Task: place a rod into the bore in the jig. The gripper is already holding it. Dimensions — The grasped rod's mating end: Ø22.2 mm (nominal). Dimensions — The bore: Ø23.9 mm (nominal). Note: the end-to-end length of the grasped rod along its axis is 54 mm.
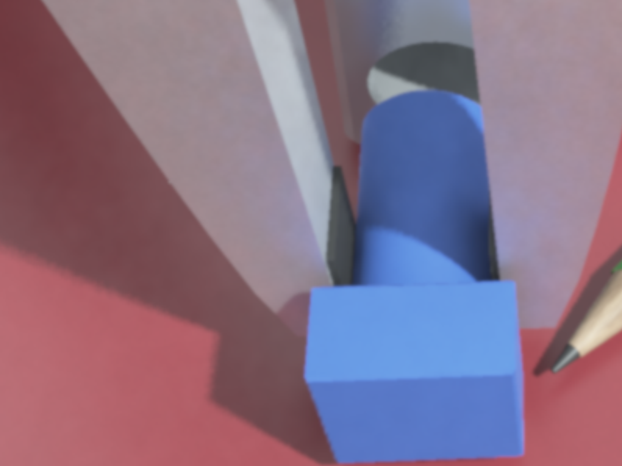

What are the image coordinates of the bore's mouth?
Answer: x=438, y=86
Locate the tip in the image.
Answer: x=429, y=124
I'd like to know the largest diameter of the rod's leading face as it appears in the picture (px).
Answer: 114 px
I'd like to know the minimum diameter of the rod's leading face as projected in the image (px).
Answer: 67 px
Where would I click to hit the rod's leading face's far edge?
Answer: x=428, y=157
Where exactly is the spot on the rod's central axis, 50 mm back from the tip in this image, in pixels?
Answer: x=421, y=394
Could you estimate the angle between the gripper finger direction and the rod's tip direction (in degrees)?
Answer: 90.0°
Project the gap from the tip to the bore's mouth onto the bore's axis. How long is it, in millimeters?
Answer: 9 mm
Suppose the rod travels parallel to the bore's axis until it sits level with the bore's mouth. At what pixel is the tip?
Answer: x=430, y=84
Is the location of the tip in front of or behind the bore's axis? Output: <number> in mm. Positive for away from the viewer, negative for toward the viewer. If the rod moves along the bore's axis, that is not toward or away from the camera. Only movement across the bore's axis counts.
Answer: -1
